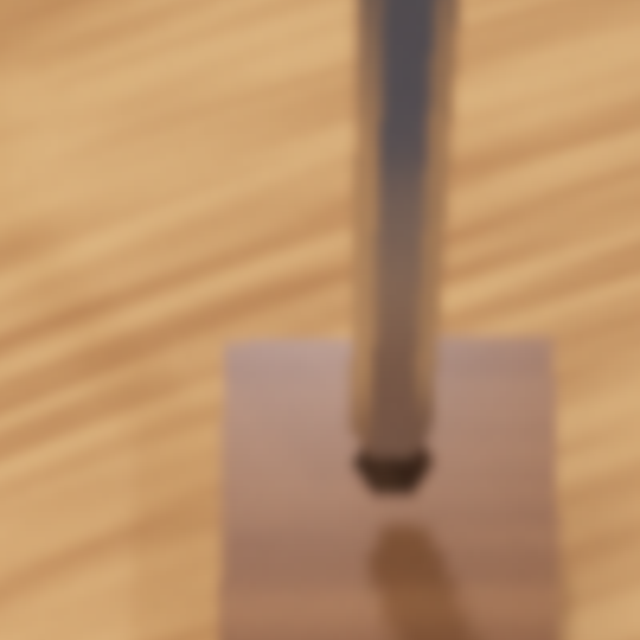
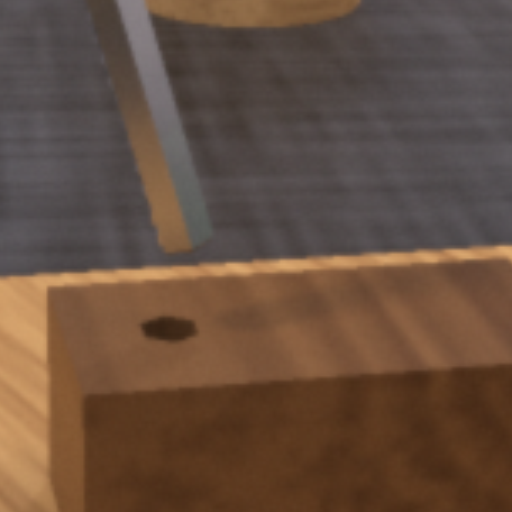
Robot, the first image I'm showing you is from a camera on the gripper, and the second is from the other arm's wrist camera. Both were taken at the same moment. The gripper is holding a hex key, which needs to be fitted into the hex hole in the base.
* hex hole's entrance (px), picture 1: [393, 462]
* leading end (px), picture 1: [391, 433]
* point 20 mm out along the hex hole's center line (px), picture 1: [385, 334]
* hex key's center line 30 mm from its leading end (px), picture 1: [405, 87]
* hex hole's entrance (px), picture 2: [169, 328]
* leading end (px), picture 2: [187, 242]
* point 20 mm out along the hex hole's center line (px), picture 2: [173, 119]
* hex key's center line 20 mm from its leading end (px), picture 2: [124, 33]
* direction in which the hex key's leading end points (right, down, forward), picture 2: [0.28, 0.86, 0.42]
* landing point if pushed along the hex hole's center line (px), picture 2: [185, 327]
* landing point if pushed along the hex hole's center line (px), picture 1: [394, 482]
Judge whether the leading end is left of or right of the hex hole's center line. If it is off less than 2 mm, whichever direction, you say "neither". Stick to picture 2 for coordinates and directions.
neither
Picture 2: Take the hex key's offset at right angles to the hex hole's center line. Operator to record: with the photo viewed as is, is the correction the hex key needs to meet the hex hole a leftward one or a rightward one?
Leftward
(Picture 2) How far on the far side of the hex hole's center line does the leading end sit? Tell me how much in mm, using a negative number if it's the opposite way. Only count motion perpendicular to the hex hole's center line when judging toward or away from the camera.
0.4
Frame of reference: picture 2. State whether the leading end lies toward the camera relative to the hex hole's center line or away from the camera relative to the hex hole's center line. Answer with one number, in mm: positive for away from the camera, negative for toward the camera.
0.4
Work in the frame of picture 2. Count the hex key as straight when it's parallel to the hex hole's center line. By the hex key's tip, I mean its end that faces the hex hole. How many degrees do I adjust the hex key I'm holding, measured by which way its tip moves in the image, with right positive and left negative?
-17°
